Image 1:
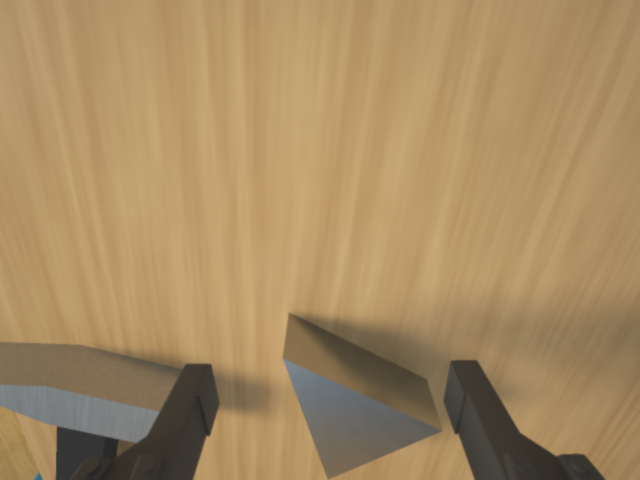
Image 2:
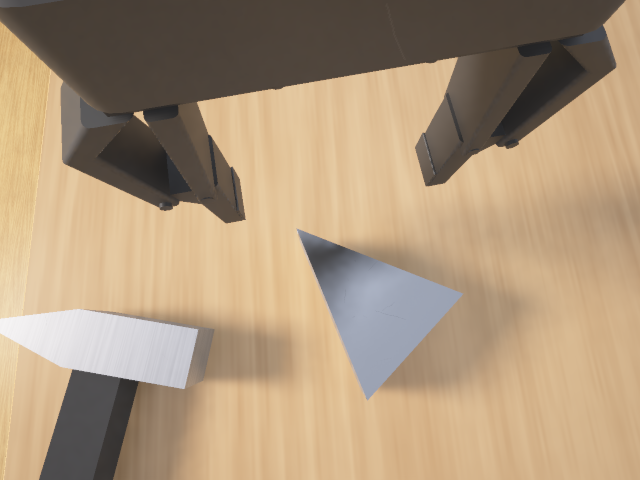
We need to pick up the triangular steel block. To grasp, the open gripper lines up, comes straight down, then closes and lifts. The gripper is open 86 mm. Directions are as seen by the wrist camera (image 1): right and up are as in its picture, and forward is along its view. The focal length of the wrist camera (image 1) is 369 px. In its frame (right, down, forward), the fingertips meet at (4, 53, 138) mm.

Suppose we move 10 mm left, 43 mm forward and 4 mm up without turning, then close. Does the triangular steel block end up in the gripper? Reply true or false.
false

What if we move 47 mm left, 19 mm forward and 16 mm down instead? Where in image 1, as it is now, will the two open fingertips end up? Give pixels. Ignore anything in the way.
(118, 404) and (319, 402)

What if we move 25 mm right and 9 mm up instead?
(283, 358) and (515, 355)

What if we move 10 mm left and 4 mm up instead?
(189, 374) and (419, 371)

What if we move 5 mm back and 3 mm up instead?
(211, 381) and (451, 378)

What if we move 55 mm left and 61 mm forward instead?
(146, 340) and (305, 337)
